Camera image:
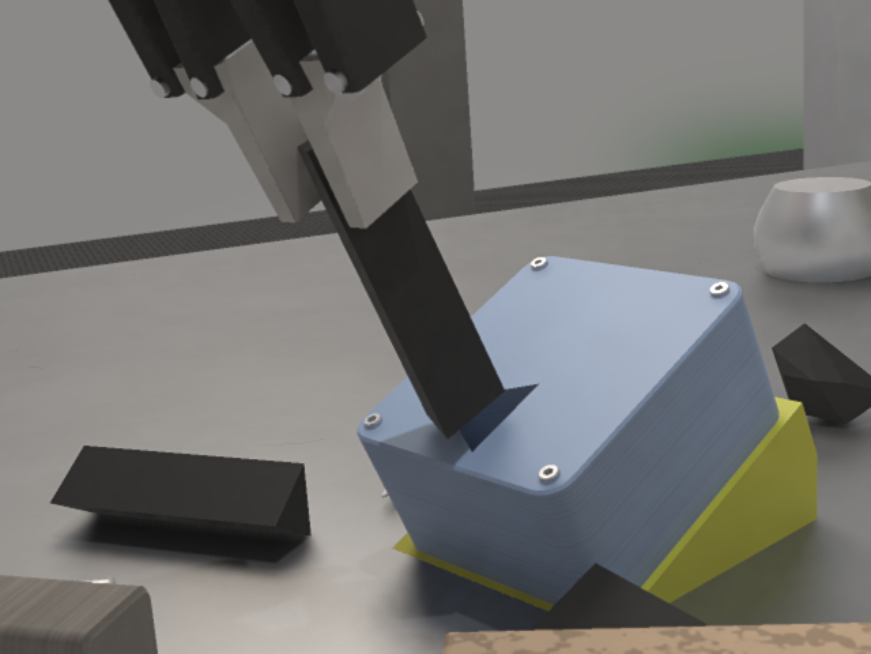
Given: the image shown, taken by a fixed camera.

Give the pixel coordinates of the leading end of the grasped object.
[459, 415]
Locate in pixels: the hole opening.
[484, 411]
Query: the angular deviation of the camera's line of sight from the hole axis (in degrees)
56.3
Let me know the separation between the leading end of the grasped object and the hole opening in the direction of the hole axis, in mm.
4.4
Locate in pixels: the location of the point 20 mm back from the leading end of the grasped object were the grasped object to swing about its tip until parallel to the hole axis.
[428, 346]
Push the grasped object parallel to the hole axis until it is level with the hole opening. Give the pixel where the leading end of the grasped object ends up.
[466, 429]
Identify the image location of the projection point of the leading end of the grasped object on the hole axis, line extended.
[477, 396]
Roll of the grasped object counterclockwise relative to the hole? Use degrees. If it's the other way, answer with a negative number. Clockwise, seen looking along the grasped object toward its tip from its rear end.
3.5
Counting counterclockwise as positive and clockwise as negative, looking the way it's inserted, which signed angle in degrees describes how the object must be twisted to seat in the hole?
-3.5°
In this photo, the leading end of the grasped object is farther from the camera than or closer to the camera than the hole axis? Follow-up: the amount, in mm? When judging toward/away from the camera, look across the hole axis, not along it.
3.8 mm closer
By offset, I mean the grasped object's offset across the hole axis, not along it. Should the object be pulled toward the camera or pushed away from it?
pushed
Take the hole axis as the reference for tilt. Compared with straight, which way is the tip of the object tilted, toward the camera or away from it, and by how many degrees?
Toward the camera, 13.7°
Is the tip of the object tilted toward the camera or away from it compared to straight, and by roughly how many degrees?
Toward the camera, 13.7°
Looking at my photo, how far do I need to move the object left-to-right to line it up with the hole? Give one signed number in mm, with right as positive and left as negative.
+5.5 mm
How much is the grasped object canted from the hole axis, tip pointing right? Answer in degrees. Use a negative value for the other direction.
1.1
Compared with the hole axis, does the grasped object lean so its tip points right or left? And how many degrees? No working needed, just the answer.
1.1° right
